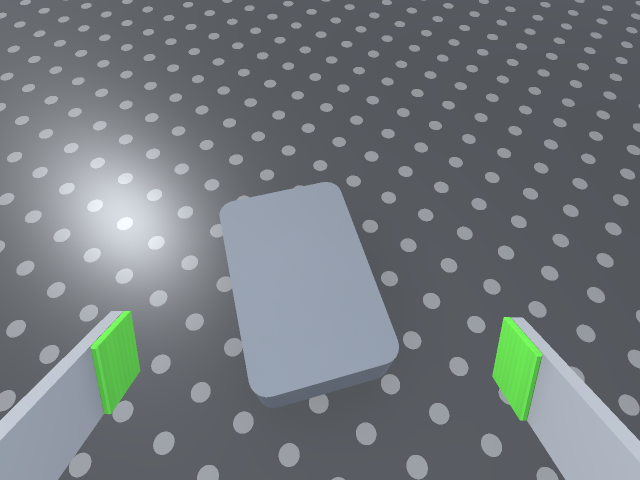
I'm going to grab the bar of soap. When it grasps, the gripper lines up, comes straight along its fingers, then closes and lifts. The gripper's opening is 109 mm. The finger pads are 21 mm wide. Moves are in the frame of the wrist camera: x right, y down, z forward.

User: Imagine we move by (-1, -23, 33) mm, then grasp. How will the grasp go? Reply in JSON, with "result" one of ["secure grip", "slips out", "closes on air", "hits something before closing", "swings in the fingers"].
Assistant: {"result": "secure grip"}

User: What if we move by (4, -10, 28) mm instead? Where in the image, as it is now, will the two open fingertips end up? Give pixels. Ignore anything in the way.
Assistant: (181, 295) and (473, 300)
